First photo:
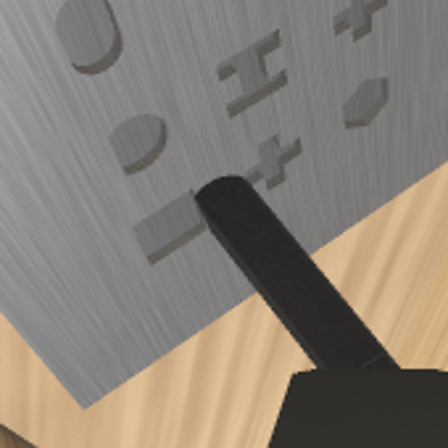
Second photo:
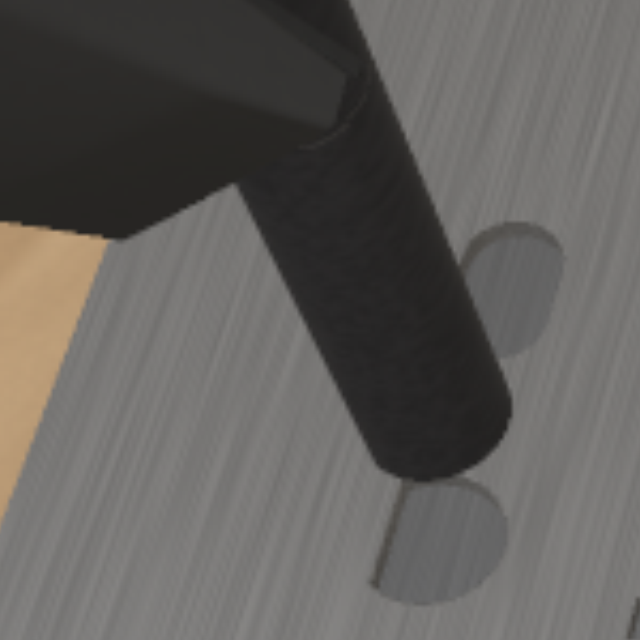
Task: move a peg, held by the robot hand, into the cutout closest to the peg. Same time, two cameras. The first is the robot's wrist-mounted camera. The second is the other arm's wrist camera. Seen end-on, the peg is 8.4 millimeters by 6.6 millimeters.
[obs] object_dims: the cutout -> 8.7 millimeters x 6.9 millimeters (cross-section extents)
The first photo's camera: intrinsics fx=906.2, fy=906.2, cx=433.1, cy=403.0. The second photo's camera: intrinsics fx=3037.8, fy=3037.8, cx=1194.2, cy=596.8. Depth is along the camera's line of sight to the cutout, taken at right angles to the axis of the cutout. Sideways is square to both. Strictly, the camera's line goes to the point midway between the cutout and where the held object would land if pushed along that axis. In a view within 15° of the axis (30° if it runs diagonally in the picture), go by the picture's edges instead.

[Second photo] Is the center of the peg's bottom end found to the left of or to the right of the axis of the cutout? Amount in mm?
Right, 2 mm

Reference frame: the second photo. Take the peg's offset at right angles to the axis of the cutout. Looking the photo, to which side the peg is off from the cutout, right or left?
Right

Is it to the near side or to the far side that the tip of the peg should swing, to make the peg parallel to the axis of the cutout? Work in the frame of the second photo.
Far side

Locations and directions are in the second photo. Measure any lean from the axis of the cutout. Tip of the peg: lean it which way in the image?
Left

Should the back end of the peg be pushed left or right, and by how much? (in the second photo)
Right, 2.9°
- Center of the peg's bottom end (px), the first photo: (217, 201)
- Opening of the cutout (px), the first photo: (136, 145)
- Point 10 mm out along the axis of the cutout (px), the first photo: (184, 198)
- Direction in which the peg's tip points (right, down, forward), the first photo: [-0.60, -0.74, 0.31]
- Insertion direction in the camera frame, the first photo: [-0.65, -0.70, 0.29]
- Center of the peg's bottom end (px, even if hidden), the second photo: (435, 418)
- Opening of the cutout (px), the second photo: (430, 536)
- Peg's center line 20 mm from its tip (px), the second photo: (334, 198)
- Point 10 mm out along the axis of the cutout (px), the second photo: (396, 448)
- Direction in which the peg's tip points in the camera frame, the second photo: [0.02, 0.48, 0.88]
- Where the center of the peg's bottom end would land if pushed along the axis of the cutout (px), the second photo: (477, 536)
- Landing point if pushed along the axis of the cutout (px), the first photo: (154, 131)
